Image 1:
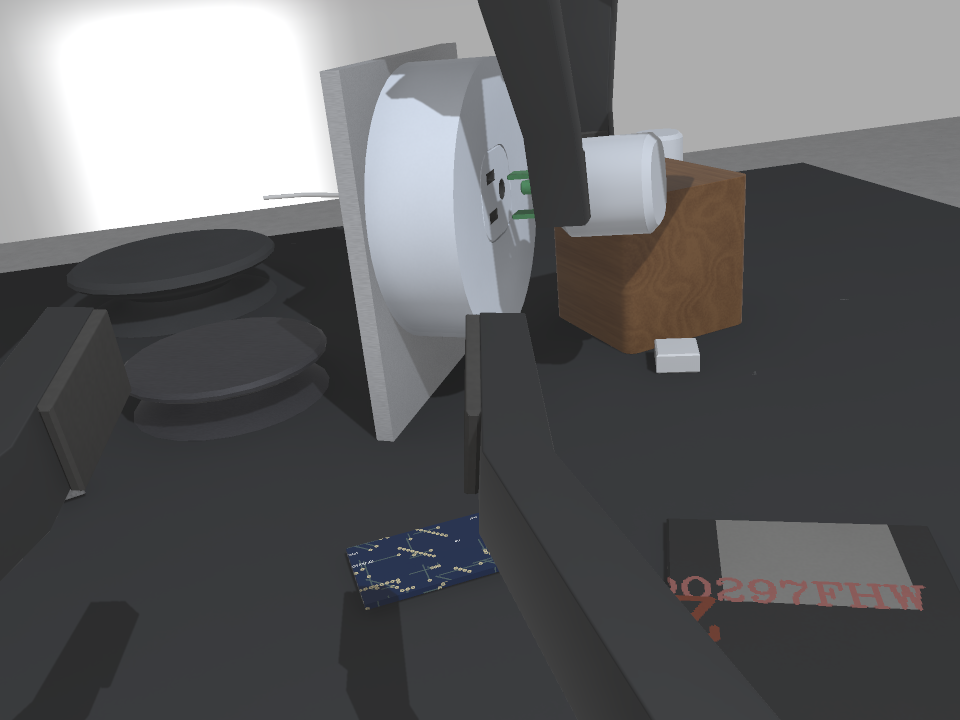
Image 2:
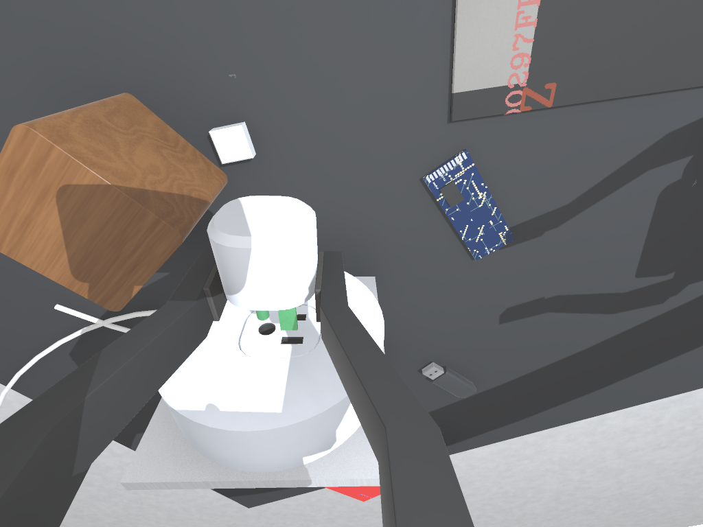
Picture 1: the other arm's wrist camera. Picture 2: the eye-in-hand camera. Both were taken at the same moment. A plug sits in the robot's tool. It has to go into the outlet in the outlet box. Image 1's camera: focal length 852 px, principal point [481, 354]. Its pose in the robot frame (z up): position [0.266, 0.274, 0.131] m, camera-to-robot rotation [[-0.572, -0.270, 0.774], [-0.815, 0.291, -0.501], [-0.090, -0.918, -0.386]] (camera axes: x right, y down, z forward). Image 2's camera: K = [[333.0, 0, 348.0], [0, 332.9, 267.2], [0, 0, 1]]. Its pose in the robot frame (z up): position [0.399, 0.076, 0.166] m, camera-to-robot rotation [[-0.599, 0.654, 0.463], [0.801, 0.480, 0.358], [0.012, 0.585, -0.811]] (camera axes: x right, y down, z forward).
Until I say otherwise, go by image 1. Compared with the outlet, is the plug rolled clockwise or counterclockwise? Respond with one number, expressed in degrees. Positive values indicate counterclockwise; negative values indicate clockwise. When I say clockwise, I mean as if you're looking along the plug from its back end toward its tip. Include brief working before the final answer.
Across its tip, its midline runs from [514, 170] to [519, 213]
Matched to the outlet, that would run from [514, 170] to [519, 213]
So it's rolled about 0°
Final answer: 0
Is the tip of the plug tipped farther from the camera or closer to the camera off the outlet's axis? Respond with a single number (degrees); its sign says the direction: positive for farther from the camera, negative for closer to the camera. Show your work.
If it were straight, the plug would be seen about 74° from end-on
It's seen about 72° from end-on
Its back end leans 74 - 72 = 2° closer to the camera, so its tip points farther from the camera
Final answer: 2
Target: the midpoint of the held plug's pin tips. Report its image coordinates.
[516, 191]
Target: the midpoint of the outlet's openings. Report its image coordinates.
[496, 193]
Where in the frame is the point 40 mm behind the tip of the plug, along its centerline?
[639, 183]
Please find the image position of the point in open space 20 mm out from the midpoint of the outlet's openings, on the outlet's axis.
[556, 191]
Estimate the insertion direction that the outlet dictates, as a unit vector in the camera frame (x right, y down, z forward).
[-0.95, -0.04, 0.31]
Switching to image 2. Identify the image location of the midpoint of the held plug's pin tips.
[278, 316]
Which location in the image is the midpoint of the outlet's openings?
[281, 328]
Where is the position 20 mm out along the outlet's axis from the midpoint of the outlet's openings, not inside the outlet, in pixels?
[274, 290]
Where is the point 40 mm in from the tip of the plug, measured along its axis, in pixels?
[265, 230]
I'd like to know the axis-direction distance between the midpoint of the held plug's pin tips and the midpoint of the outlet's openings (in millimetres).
6.8 mm
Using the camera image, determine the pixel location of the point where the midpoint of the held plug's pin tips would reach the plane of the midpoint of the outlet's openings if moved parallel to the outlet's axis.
[280, 329]
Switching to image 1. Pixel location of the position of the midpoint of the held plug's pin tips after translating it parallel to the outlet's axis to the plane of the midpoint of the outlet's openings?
[497, 192]
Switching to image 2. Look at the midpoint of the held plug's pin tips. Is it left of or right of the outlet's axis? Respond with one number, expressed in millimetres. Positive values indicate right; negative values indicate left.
-0.4
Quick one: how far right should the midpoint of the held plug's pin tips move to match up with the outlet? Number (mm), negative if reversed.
0.4
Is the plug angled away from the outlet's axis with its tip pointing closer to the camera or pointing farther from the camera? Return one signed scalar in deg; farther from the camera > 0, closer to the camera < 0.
3
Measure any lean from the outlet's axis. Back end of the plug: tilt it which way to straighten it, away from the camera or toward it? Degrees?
Away from the camera, 3°
